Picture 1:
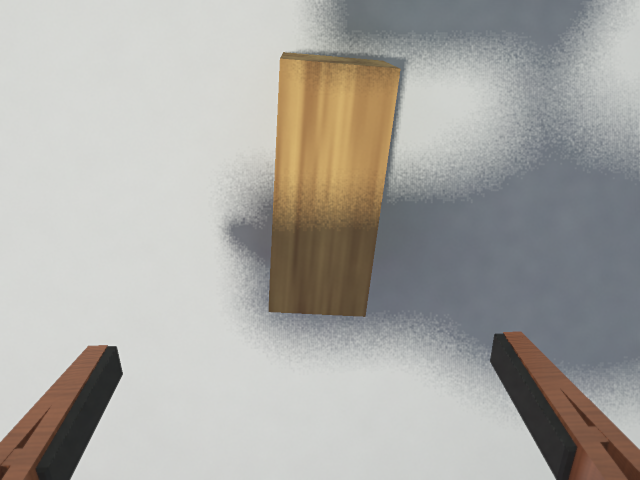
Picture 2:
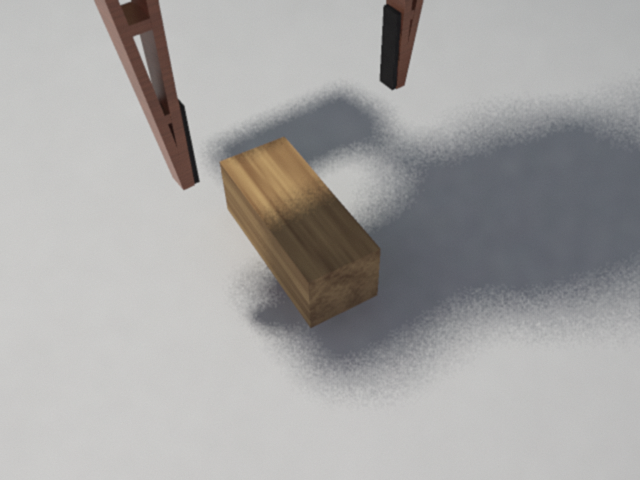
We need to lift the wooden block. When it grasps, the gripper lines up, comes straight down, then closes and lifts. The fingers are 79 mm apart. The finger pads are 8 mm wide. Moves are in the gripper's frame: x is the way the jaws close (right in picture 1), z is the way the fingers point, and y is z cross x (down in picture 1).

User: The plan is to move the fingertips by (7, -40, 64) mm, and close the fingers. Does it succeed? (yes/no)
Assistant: yes

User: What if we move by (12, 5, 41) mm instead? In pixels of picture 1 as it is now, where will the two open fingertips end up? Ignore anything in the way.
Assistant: (210, 282) and (478, 274)

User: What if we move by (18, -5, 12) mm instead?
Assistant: (214, 308) and (552, 298)

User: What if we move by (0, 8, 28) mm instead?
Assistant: (161, 316) and (450, 307)
